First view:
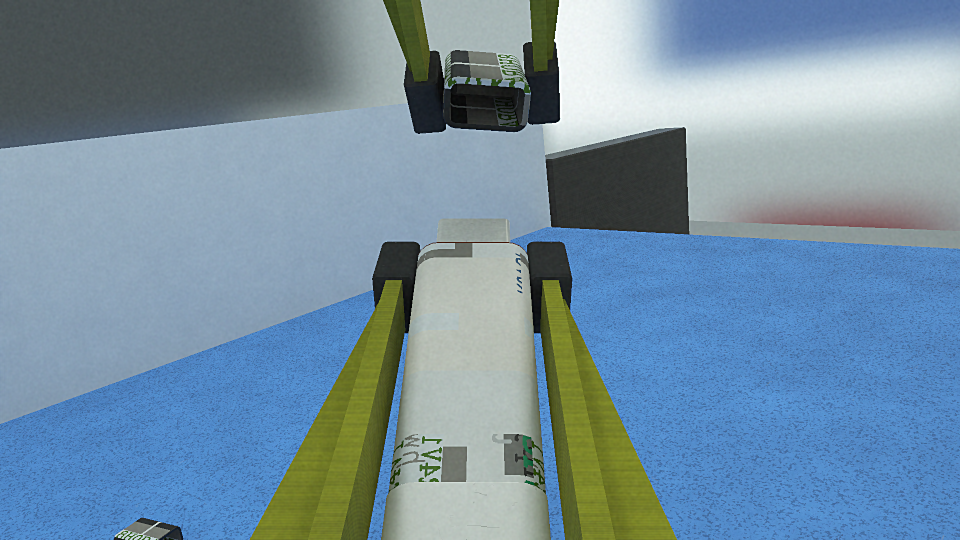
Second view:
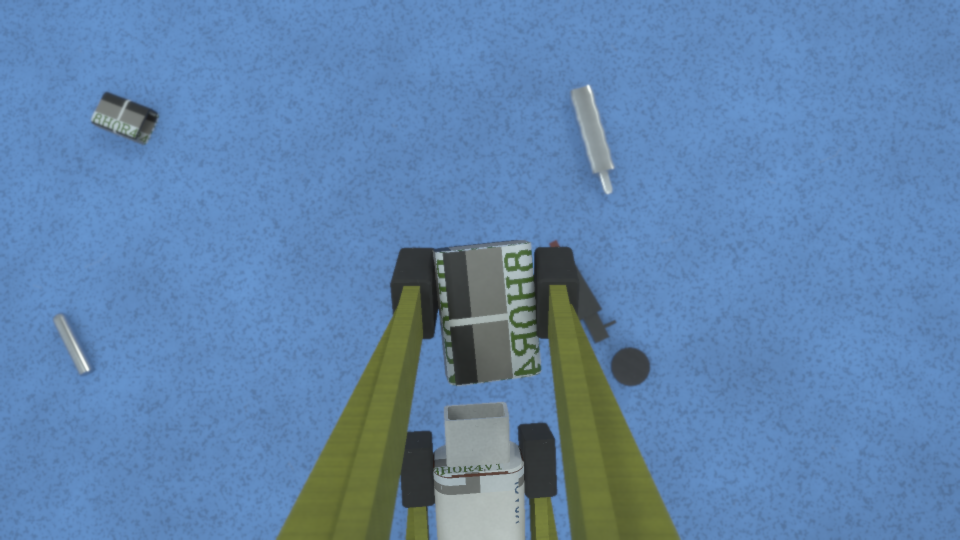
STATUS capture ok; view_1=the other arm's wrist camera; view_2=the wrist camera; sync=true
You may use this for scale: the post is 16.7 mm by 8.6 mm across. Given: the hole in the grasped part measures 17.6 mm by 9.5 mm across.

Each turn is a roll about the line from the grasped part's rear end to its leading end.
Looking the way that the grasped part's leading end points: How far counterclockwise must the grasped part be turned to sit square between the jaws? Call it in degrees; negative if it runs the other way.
-10
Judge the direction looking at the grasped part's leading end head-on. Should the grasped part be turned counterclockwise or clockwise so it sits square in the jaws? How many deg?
Counterclockwise, 10 deg
